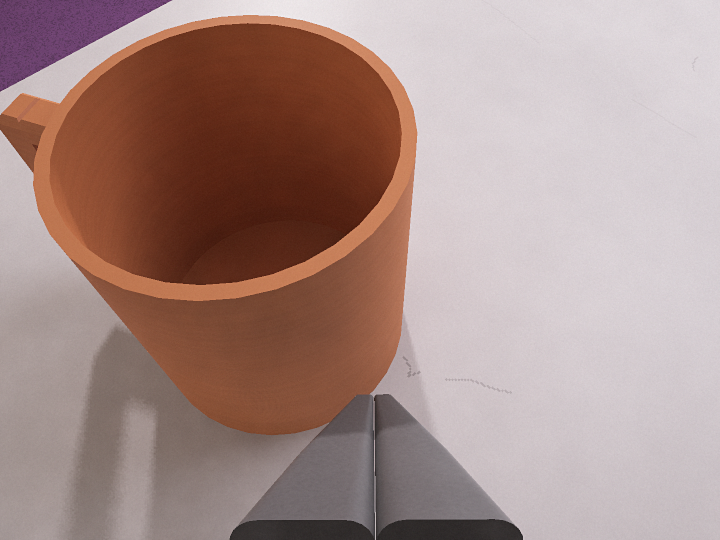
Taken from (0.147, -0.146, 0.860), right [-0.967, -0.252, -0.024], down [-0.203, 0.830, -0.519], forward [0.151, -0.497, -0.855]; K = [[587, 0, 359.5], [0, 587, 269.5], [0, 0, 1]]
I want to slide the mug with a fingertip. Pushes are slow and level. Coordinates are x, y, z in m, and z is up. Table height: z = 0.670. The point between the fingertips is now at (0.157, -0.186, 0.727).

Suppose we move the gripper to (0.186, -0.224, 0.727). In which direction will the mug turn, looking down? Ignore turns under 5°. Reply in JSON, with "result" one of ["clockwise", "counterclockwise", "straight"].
{"result": "counterclockwise"}
